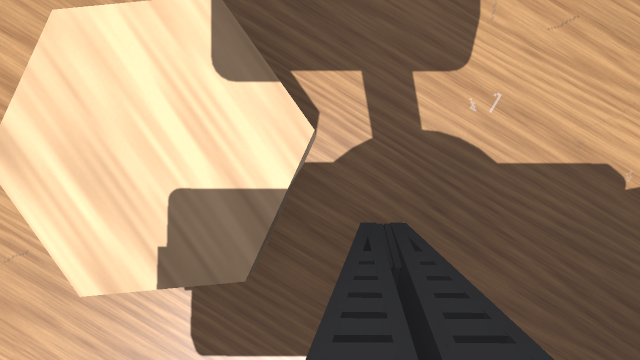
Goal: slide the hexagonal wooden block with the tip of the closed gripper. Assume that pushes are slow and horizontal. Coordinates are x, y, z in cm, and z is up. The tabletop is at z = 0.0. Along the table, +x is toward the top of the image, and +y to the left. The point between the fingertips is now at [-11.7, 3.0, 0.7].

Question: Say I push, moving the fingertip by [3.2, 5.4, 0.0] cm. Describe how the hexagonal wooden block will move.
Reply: It slides, and turns counterclockwise by about 15° (seen from above).

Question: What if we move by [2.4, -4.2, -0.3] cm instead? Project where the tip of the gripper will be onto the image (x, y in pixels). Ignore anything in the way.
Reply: [520, 157]
